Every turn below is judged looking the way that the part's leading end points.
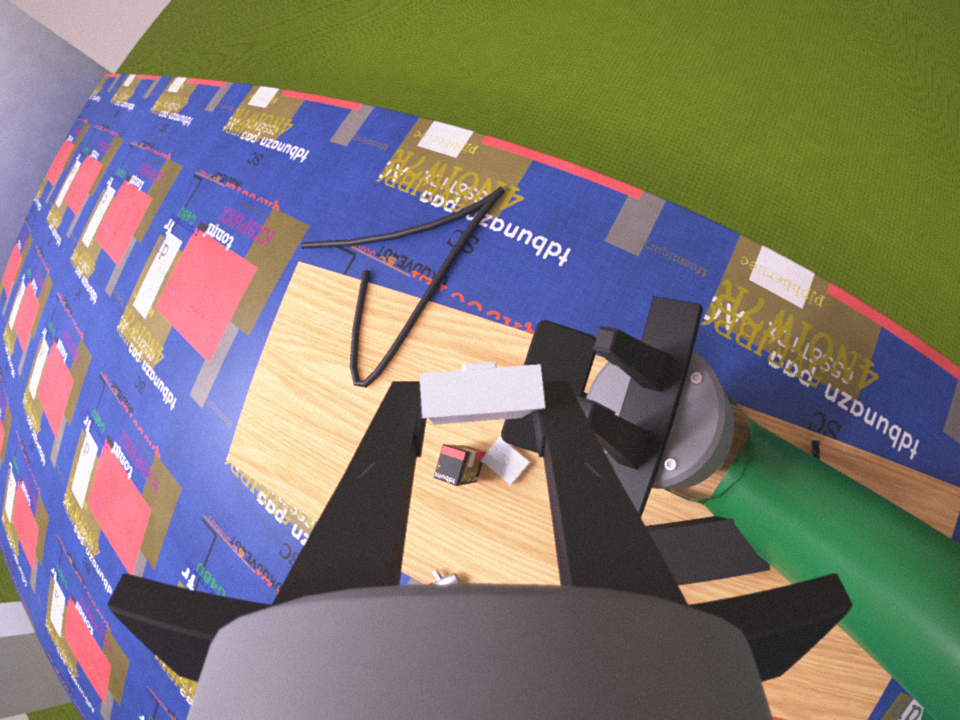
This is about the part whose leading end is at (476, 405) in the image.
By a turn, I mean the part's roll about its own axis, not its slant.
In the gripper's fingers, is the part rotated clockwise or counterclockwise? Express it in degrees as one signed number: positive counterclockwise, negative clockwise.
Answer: 5
